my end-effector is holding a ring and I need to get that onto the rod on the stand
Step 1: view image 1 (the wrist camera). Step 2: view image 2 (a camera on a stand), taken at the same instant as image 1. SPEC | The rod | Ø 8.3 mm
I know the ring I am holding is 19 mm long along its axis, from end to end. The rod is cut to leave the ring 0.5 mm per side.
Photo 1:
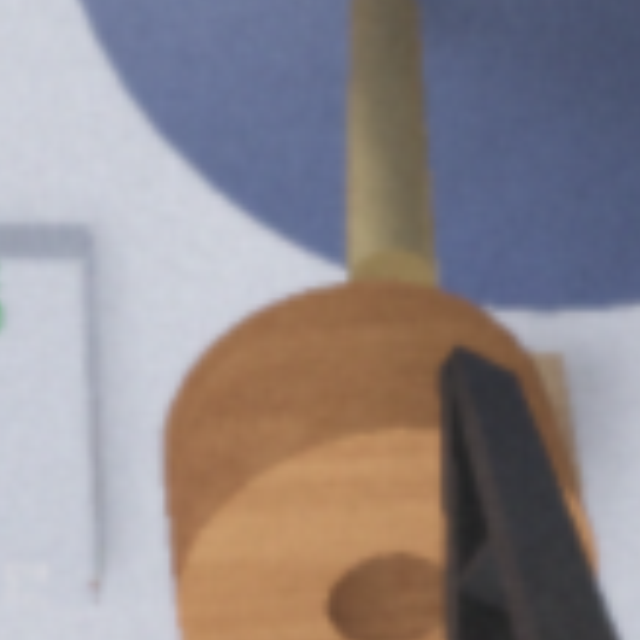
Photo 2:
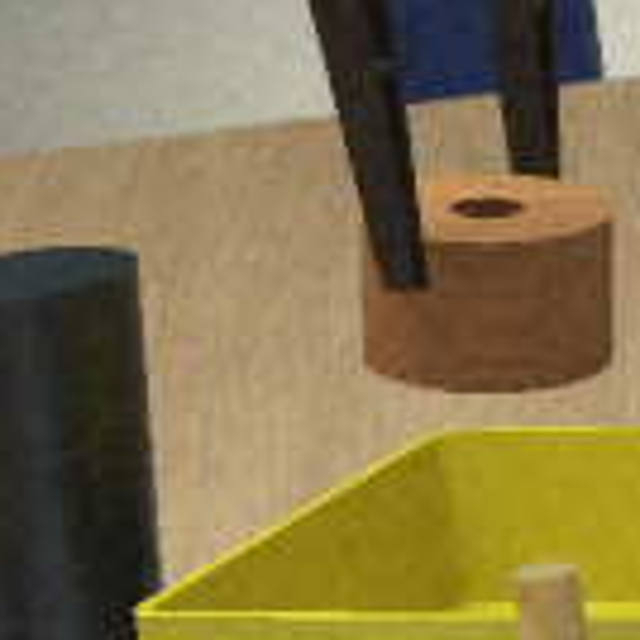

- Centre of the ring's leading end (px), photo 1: (356, 442)
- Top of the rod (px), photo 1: (391, 290)
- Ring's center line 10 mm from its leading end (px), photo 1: (373, 522)
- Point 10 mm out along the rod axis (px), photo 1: (393, 345)
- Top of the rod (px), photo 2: (544, 570)
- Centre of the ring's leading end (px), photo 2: (488, 356)
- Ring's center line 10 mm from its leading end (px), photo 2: (487, 279)
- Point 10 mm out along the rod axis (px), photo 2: (533, 493)
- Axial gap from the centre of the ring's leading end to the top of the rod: 27.8 mm
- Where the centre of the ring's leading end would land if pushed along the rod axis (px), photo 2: (519, 570)
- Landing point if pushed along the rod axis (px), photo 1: (356, 275)
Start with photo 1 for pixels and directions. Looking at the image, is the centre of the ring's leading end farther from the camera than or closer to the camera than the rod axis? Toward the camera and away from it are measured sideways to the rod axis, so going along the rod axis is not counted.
Closer
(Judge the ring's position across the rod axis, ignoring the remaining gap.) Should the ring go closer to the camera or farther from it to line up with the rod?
Farther
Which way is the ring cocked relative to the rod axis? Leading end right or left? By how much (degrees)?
7° left
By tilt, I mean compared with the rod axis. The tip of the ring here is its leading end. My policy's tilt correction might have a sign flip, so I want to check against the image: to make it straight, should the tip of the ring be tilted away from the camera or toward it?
The tip should be tilted away from the camera.
